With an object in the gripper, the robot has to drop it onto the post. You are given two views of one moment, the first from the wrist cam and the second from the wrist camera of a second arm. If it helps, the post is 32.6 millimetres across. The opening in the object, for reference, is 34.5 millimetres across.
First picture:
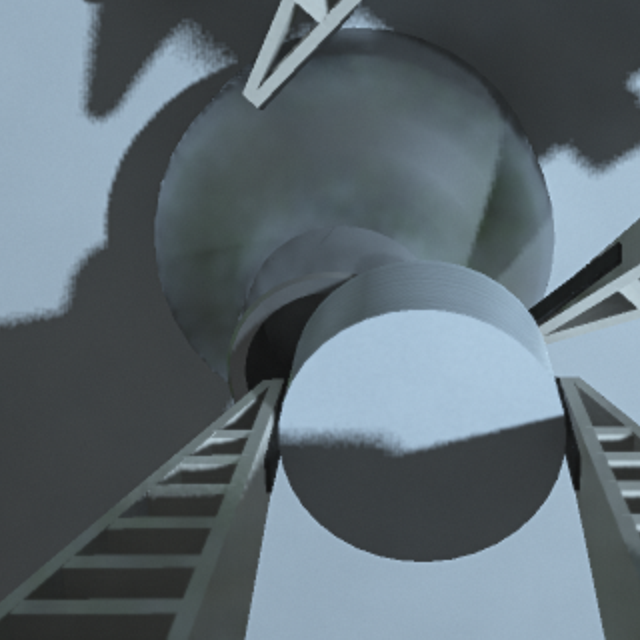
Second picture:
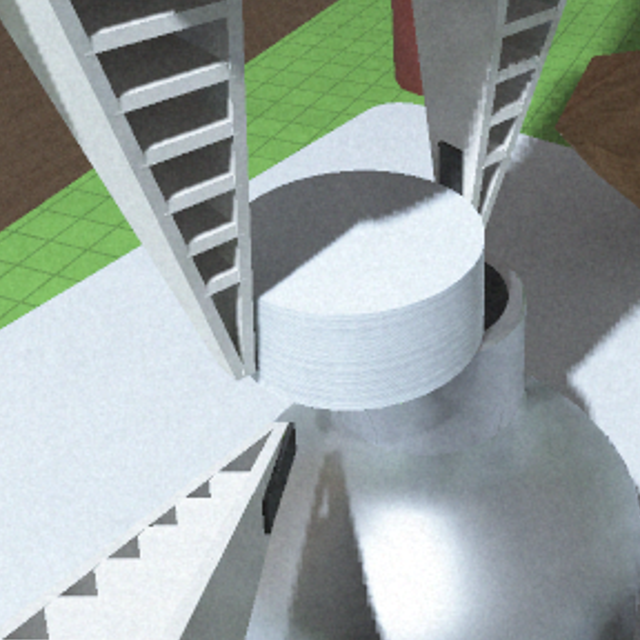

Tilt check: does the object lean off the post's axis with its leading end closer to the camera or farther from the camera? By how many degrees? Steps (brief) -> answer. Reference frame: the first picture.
If it were straight, the object would be seen about 29° from end-on
It's seen about 29° from end-on
Its rear end leans 29 - 29 = 0°
Answer: 0°
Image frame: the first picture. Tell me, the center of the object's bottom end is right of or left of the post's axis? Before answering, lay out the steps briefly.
Leading end at [421, 378], post at [334, 373]
Gap along the axis ≈ 0.1 mm
Pushed straight on, it lands at [421, 377]
Its miss has a component of 87.4 px right
Scale that way ≈ 6.66 px/mm
Offset = 87.4 / 6.66 = 13.1 mm
Answer: Right
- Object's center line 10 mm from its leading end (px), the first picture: [421, 413]
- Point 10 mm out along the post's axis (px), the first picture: [328, 409]
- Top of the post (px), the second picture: [426, 293]
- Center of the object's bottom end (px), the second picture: [359, 325]
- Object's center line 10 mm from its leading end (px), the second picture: [356, 272]
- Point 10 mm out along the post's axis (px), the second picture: [425, 242]
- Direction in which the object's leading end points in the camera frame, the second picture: [0.00, 0.86, 0.52]
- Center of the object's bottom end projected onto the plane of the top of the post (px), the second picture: [359, 326]
